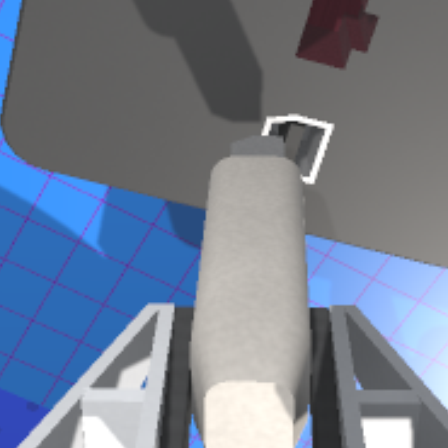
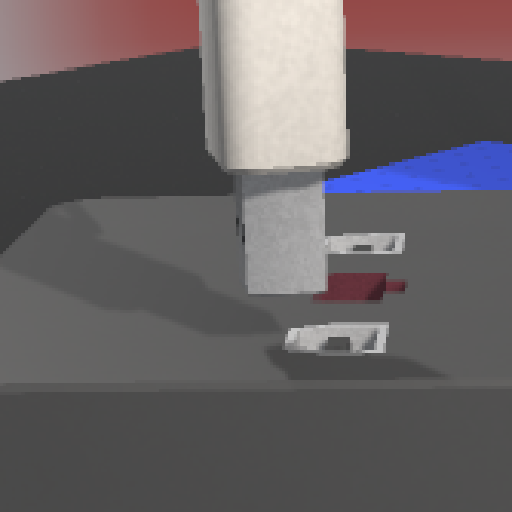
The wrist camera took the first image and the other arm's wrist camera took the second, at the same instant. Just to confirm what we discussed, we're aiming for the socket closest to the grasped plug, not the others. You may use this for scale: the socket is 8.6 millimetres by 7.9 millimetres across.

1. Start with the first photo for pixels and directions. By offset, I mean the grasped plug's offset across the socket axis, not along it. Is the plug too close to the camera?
Yes.
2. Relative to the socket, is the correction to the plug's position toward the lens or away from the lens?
Away from the lens
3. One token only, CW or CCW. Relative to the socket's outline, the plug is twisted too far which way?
CCW
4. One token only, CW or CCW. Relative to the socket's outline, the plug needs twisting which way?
CW
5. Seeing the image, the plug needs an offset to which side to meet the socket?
The right
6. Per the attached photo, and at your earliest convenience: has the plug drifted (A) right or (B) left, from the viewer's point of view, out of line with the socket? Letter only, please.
B
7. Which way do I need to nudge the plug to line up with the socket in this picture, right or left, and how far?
Right, 5.0 mm
